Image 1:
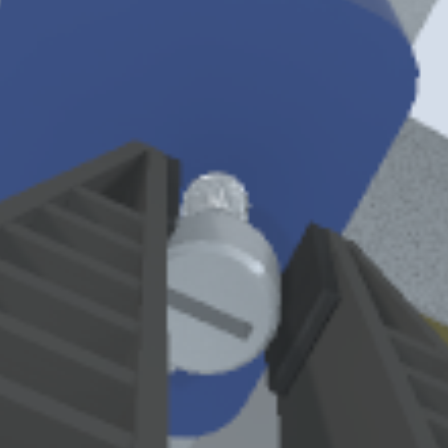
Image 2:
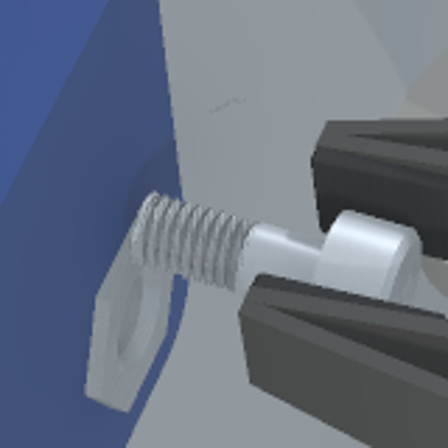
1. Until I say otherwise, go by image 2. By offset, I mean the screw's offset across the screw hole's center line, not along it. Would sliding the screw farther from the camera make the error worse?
No
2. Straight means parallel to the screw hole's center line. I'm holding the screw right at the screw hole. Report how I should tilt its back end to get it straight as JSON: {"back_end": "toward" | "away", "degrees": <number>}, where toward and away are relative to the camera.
{"back_end": "toward", "degrees": 3}
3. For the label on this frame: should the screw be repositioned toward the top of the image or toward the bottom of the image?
Bottom
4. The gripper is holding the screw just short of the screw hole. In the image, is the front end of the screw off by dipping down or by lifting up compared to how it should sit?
up
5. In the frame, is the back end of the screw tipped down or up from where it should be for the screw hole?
down
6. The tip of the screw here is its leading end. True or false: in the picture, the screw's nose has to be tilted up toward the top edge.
False
